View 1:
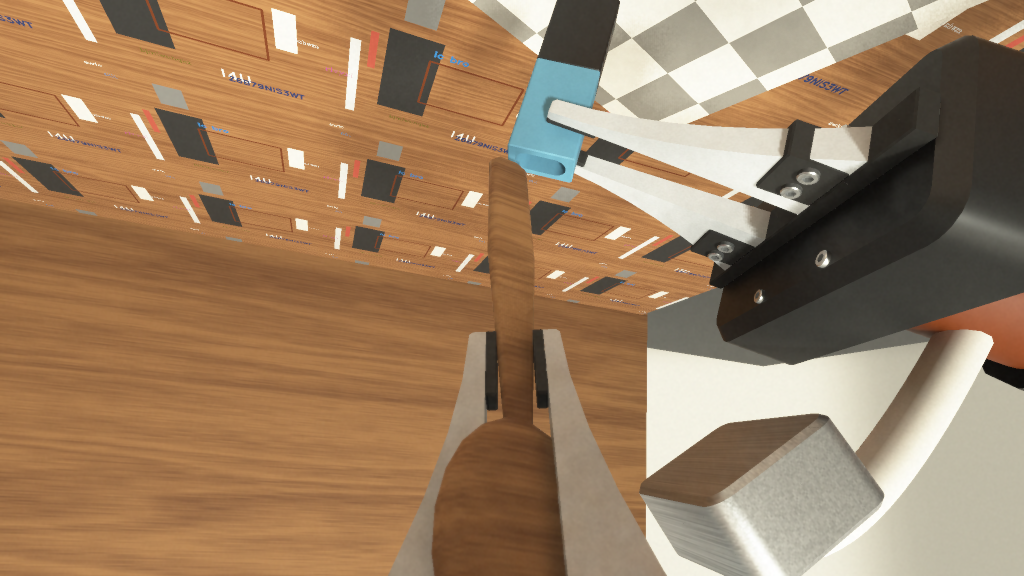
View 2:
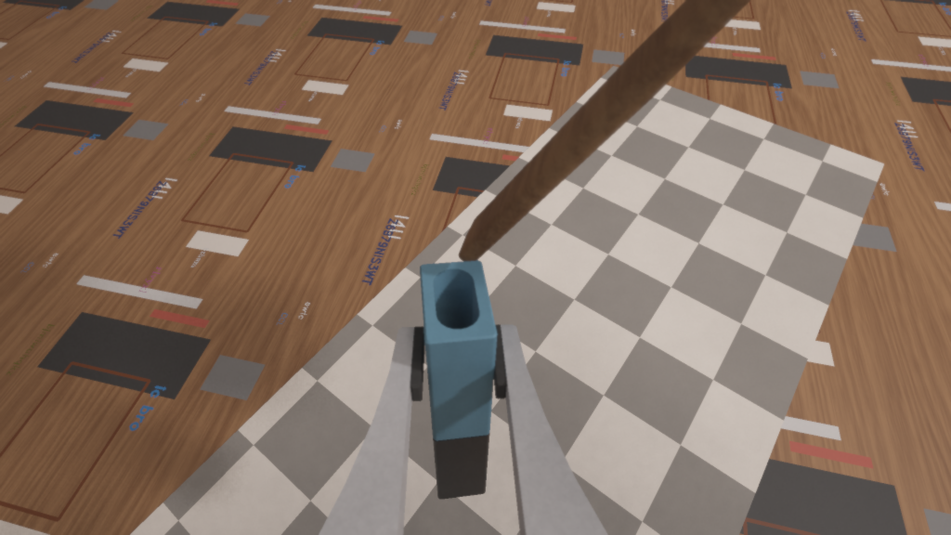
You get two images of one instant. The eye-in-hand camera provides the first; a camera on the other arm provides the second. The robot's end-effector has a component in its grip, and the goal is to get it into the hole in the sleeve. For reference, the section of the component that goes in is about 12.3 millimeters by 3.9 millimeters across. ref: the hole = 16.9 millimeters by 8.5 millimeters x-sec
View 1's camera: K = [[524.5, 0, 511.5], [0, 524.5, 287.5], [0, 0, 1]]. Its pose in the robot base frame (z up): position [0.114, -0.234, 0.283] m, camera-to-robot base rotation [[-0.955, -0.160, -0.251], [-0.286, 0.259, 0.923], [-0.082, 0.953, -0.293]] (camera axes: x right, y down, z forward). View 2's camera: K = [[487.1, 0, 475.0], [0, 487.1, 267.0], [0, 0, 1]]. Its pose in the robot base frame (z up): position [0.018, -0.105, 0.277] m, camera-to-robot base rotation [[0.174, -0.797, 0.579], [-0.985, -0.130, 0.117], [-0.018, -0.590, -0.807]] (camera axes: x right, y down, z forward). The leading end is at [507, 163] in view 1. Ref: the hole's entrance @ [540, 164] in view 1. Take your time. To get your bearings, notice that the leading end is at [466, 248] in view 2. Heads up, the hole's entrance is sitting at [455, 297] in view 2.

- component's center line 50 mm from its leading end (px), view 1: [511, 260]
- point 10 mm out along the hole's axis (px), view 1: [532, 190]
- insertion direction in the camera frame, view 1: [0.27, -0.90, 0.34]
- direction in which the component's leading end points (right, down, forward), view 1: [-0.03, -0.65, 0.76]
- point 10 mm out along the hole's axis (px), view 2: [455, 259]
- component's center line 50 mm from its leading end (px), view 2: [652, 64]
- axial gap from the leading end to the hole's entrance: 4.4 mm
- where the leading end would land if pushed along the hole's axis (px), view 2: [466, 263]
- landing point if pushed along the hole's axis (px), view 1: [511, 151]
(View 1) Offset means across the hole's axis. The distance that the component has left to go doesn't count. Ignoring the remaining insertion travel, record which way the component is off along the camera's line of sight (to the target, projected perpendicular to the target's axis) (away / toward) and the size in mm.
Toward, 1.7 mm
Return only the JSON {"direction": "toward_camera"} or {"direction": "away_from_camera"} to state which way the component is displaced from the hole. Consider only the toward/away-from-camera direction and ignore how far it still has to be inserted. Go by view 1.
{"direction": "toward_camera"}
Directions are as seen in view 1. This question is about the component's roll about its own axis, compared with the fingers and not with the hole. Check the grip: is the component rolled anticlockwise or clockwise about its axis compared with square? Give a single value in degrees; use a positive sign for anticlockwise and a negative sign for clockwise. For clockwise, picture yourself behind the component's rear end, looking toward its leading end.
-26.1
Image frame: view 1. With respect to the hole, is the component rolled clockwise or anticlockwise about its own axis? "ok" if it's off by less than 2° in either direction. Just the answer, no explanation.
clockwise
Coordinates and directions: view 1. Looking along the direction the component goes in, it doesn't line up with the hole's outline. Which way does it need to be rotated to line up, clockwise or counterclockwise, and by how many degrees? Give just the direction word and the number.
counterclockwise 21.0
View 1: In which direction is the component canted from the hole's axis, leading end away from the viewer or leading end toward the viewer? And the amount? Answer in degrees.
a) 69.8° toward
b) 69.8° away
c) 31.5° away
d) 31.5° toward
c
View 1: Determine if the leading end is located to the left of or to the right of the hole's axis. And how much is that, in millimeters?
left, 10.1 mm
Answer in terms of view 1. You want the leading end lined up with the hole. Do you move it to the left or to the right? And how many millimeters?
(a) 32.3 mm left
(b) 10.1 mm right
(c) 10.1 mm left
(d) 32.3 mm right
b
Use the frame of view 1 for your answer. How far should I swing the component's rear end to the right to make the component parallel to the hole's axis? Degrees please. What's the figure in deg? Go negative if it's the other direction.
-10.8
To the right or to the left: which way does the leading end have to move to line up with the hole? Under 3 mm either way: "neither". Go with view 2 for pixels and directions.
neither
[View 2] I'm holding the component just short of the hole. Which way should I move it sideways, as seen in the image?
Left.
